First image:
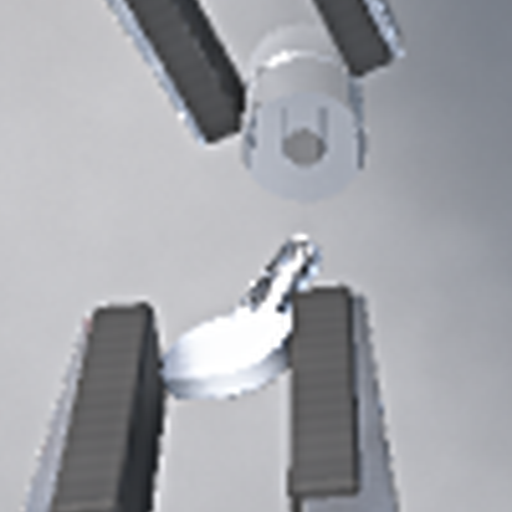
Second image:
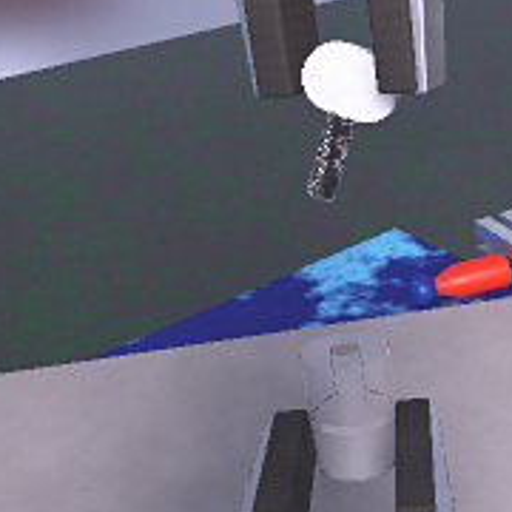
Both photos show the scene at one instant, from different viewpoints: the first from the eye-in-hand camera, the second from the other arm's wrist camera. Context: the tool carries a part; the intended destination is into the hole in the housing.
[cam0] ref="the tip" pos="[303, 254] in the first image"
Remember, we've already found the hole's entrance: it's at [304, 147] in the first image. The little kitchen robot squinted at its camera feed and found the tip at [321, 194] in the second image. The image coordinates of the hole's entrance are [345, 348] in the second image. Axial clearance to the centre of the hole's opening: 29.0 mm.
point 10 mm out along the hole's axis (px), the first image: [304, 184]
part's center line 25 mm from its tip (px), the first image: [206, 386]
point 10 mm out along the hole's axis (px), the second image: [338, 297]
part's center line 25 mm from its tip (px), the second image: [360, 50]
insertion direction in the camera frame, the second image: [0.08, 0.93, 0.36]
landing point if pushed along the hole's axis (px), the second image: [341, 351]
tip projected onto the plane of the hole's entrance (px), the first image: [303, 139]
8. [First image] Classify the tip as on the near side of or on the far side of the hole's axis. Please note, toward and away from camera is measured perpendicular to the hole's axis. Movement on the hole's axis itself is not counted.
near side
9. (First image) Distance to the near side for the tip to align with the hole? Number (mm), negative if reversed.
-1.3
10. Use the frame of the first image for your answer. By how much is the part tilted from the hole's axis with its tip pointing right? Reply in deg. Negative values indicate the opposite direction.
23
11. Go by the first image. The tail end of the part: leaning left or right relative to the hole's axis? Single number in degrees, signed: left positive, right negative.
23
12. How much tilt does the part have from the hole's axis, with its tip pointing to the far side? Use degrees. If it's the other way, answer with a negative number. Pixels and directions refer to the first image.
-4
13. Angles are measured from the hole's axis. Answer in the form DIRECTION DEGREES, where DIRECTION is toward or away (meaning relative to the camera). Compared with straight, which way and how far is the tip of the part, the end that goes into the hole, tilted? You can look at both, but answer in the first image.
toward 4
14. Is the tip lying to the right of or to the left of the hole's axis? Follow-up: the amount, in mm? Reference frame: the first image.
left, 0.1 mm
